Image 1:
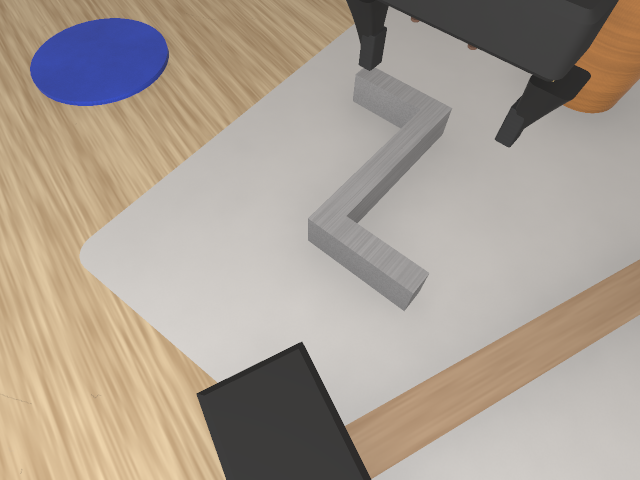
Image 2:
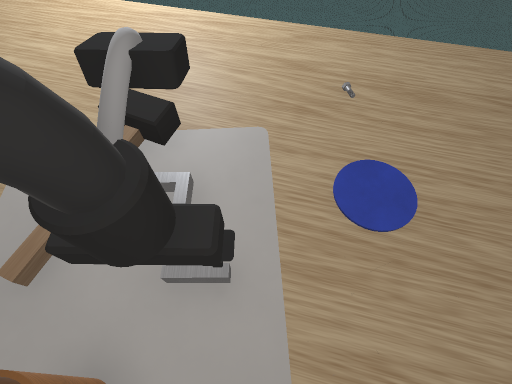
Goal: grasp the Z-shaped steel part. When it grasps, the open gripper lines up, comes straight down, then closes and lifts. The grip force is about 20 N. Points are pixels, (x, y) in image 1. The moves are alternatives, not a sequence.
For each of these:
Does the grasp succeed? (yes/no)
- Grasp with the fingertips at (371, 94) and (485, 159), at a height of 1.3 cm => no
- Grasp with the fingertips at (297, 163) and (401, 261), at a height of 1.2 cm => no
